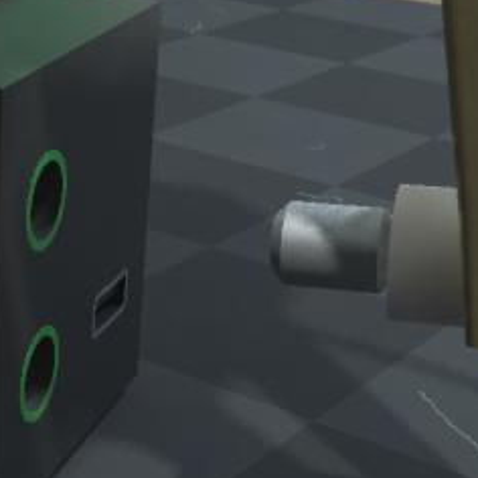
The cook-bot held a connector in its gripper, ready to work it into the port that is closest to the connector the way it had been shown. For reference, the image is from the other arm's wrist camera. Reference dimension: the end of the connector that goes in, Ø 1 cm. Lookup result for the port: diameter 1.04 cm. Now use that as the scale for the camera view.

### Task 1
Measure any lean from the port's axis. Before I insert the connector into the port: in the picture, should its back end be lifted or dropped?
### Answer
Dropped

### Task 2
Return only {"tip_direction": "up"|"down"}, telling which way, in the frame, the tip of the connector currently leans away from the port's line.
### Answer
{"tip_direction": "down"}
